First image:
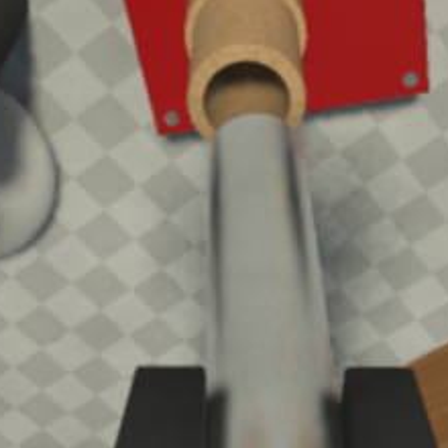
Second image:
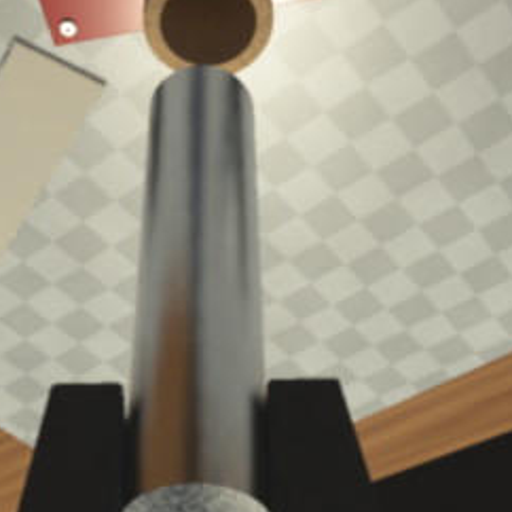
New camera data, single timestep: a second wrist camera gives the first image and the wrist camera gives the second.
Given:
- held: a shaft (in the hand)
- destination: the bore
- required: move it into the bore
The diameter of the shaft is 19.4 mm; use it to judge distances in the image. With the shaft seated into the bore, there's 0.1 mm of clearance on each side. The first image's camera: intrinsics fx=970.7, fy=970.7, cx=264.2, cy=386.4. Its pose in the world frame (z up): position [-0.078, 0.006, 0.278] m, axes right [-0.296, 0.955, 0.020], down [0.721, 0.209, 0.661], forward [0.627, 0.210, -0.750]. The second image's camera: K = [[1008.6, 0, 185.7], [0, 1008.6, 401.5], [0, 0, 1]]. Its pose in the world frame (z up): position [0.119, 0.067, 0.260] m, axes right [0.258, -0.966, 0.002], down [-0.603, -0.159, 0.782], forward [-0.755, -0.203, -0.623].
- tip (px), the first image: [255, 158]
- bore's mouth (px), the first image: [246, 103]
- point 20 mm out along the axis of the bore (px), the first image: [247, 145]
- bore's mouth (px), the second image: [208, 23]
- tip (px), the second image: [201, 112]
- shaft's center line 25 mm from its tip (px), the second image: [200, 198]
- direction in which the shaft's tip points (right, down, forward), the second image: [0.02, -0.77, 0.64]
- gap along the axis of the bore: 27.7 mm
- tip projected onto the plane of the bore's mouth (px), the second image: [200, 29]
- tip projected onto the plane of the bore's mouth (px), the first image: [254, 97]
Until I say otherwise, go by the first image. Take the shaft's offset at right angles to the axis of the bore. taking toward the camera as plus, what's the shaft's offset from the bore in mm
+1.2 mm
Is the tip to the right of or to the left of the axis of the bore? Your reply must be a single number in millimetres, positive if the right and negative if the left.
+1.7
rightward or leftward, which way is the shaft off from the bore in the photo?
rightward
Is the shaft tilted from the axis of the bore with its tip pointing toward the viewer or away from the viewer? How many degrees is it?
1° toward
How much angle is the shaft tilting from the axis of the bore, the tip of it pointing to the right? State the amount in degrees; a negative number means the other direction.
-1
